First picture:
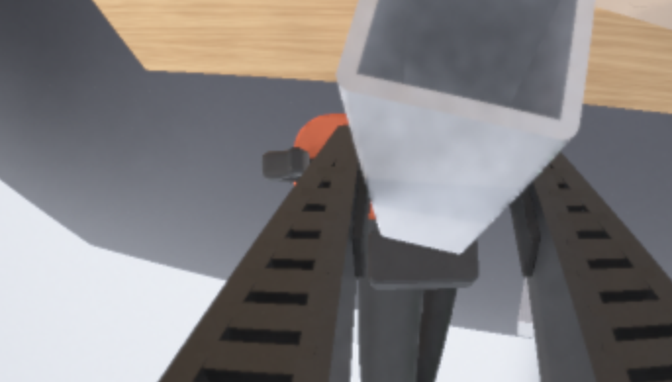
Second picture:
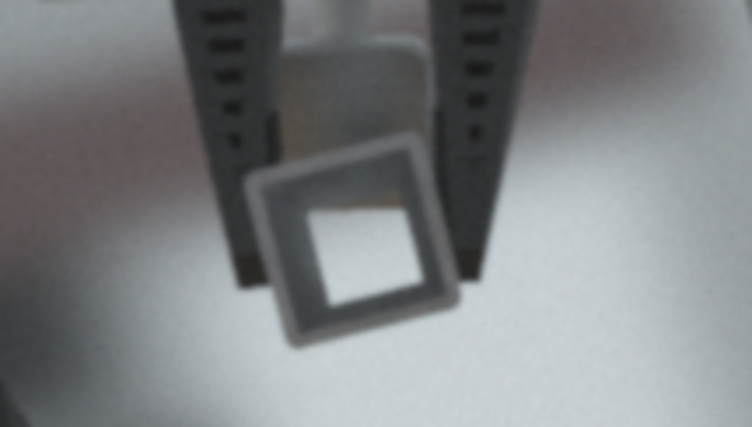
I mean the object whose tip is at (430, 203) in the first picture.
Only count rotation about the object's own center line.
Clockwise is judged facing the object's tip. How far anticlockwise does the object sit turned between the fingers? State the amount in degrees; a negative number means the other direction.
12.9
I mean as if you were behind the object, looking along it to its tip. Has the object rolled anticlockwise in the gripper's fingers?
No
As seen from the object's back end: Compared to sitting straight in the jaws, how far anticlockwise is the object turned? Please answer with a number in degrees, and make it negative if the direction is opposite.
-12.9
